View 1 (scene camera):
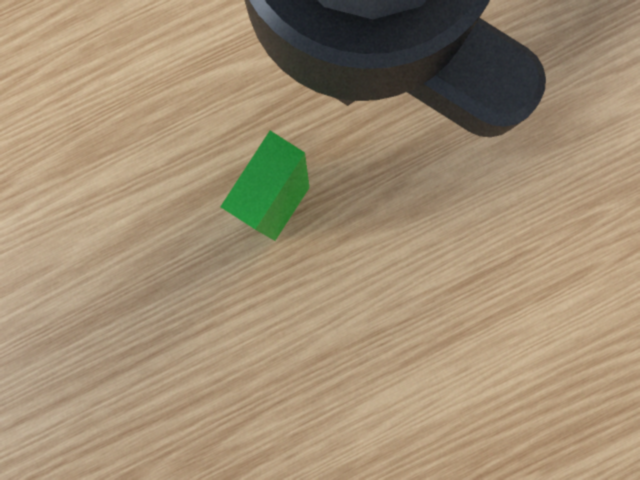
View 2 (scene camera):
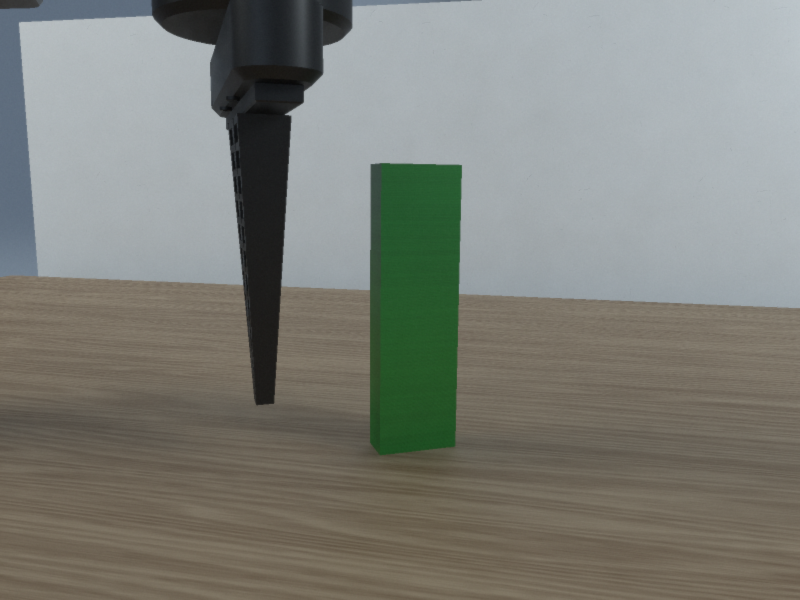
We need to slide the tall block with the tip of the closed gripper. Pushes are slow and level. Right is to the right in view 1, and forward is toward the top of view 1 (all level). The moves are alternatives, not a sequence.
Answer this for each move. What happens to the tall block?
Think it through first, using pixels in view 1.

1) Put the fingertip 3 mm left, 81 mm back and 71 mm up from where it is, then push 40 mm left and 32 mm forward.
Center of mass: [273, 195]
Path: [344, 249] to [247, 171]
The push is 97 mm up, and the edge of the base is 8 mm past the center of mass.
Tipping takes table friction over about 0.1, and most tables have more.
Answer: It starts to tip over.

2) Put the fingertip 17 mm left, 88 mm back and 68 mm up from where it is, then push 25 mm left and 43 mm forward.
Center of mass: [273, 195]
Path: [310, 265] to [251, 164]
The push is 94 mm up, and the edge of the base is 9 mm past the center of mass.
Tipping takes table friction over about 0.1, and most tables have more.
Answer: It starts to tip over.
